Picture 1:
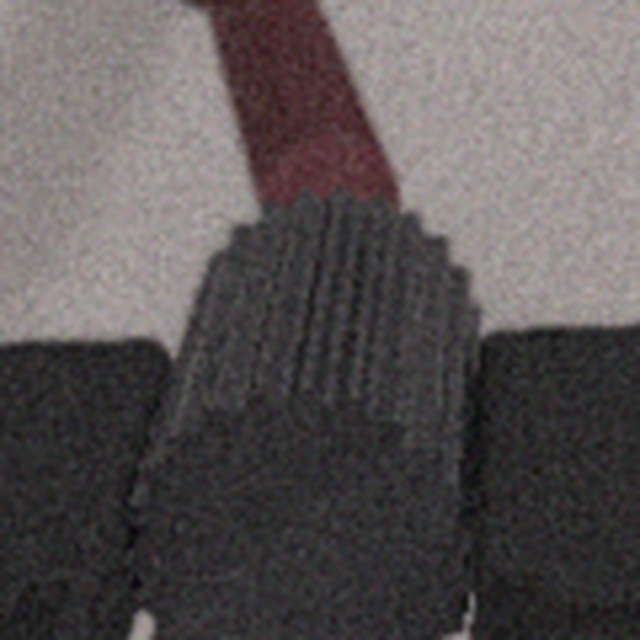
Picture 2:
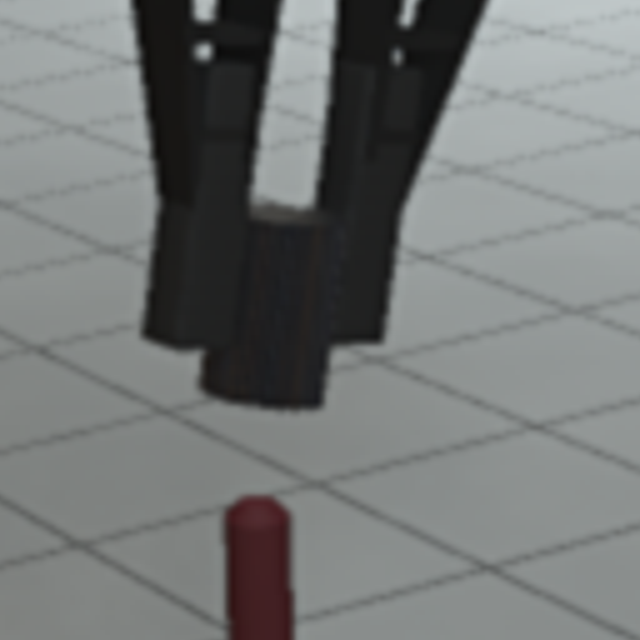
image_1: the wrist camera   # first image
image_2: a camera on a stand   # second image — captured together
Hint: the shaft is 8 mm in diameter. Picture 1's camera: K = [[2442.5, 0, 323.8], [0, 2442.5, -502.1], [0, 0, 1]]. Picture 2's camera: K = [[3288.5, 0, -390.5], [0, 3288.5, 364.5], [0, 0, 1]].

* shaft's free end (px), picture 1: (335, 216)
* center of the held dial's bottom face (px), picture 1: (337, 327)
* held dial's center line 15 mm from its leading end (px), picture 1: (313, 477)
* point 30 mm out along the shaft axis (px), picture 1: (428, 480)
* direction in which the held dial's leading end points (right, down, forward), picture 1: [0.08, -0.10, 0.99]
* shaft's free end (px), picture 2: (256, 500)
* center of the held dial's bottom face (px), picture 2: (260, 396)
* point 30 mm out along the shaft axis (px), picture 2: (249, 256)
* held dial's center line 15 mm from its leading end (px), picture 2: (277, 271)
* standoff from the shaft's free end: 12 mm
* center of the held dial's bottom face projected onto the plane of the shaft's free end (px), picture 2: (263, 495)
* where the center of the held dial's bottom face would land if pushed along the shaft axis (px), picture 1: (307, 232)
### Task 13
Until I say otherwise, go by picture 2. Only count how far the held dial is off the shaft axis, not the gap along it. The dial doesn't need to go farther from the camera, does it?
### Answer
No, it doesn't.
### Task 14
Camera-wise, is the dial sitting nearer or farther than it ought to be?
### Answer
farther
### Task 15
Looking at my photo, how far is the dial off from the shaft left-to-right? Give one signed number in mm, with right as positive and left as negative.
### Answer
+1 mm
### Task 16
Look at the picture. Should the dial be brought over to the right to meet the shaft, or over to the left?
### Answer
left
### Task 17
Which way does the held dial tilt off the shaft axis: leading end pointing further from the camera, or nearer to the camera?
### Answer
nearer
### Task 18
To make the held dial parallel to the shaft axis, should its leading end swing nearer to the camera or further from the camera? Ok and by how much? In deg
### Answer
8° further
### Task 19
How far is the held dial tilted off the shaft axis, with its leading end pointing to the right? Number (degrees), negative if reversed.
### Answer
-9
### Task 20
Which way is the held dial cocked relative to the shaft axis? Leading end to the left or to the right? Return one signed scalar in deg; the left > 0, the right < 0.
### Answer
9
